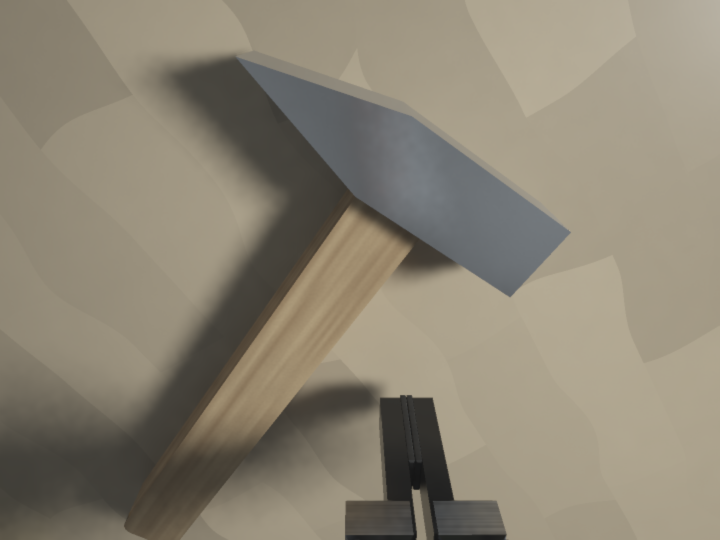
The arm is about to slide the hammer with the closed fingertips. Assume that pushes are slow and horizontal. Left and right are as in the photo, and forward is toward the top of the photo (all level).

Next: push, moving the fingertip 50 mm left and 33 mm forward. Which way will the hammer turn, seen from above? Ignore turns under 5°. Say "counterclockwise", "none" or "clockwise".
clockwise

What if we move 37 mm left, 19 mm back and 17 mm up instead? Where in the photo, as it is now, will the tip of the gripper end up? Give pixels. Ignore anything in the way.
(294, 488)
